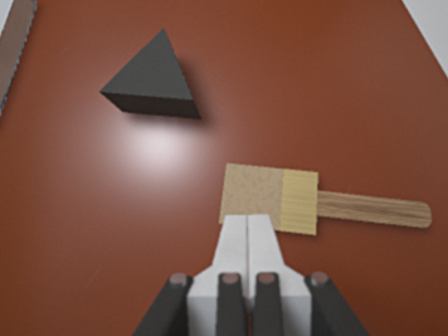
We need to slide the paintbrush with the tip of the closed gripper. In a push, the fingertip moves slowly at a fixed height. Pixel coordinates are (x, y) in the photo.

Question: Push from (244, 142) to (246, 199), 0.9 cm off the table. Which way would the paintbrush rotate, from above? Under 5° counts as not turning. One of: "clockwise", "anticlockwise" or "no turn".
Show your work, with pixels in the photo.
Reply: In the photo, it goes mostly down.
The center of mass is at (305, 202).
The push's line passes left of the center of mass.
Pushing down, left of the center of mass, turns it counterclockwise.
Answer: anticlockwise
